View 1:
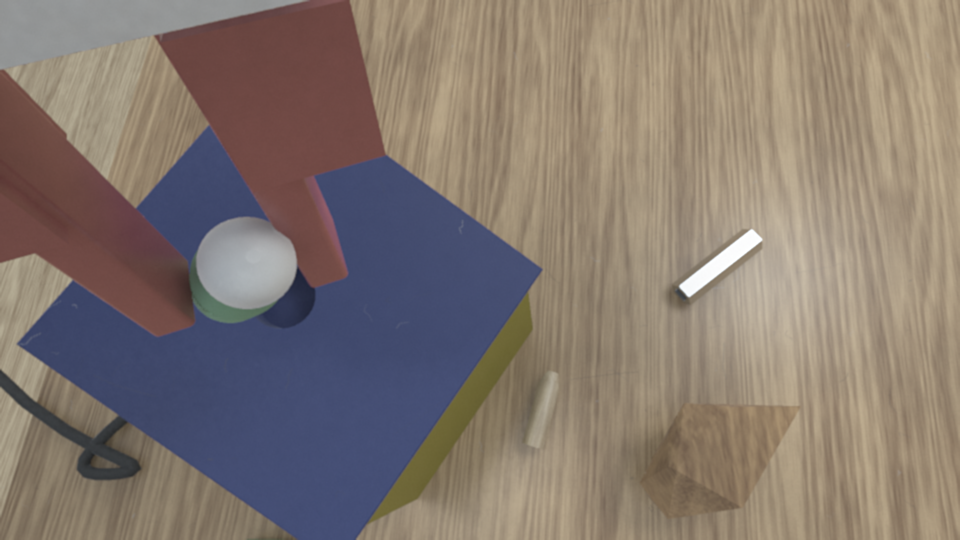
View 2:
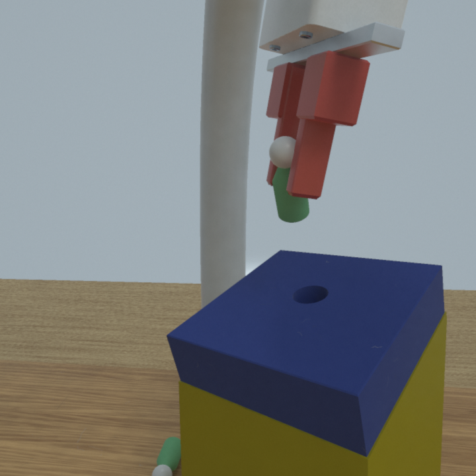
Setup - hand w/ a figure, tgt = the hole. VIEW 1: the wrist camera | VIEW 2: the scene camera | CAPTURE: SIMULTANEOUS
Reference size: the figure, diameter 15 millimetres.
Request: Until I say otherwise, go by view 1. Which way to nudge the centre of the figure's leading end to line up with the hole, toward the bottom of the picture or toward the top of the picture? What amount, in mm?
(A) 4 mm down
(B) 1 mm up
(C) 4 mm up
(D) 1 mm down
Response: B
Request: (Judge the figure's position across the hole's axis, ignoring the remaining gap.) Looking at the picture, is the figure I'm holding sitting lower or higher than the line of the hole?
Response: lower
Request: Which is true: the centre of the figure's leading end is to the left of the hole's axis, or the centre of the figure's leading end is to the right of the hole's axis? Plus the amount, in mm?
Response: 0 mm
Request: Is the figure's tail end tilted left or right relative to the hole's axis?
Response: right
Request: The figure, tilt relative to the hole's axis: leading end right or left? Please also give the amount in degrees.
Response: 21 degrees left
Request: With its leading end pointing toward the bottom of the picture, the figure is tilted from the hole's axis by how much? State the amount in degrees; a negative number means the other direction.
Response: 1
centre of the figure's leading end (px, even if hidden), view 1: (231,285)
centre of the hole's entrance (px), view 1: (282,295)
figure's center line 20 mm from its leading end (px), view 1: (240,273)
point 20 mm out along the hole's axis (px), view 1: (263,289)
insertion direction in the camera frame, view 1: [-0.13, 0.12, 0.98]
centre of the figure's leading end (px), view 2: (293,213)
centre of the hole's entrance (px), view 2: (310,294)
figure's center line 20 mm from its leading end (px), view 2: (288,178)
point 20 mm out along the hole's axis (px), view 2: (304,259)
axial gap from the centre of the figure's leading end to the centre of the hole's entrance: 45 mm
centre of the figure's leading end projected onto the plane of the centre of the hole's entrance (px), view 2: (308,294)
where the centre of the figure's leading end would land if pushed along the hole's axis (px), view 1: (282,299)
